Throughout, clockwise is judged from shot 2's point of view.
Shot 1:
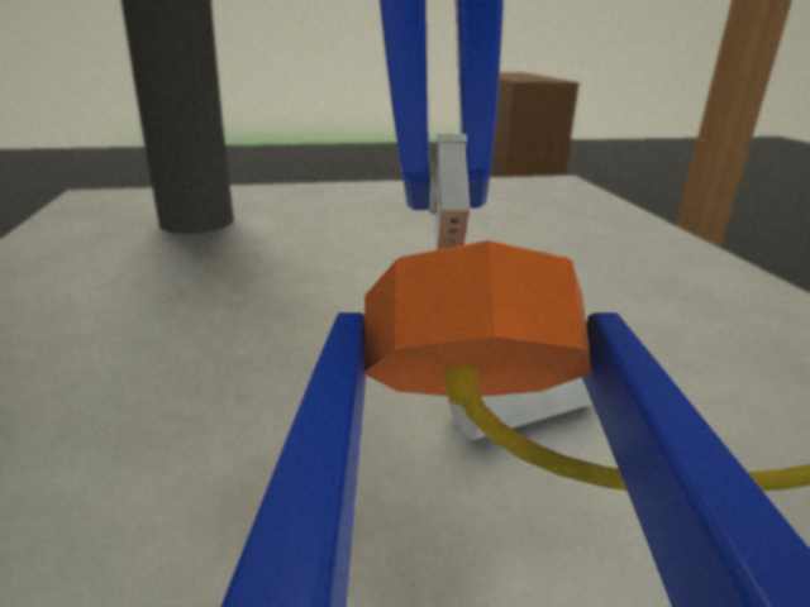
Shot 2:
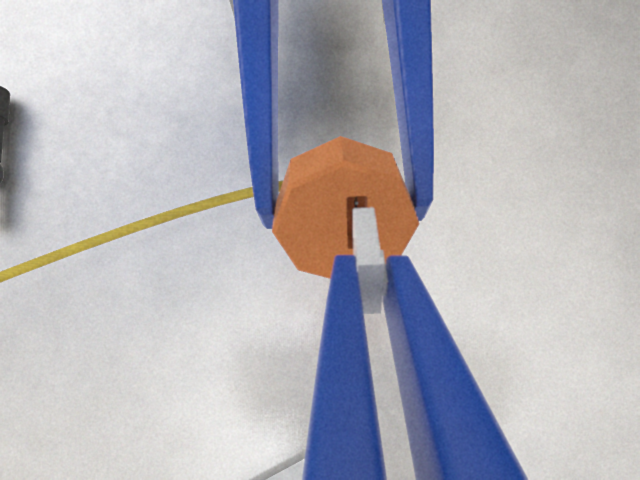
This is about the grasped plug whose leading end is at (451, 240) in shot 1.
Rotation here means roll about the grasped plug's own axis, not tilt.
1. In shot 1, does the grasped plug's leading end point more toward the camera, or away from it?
toward

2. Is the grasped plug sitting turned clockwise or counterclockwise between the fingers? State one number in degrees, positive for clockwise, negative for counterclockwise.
-5

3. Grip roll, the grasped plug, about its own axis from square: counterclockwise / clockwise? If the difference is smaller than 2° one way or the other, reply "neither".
counterclockwise
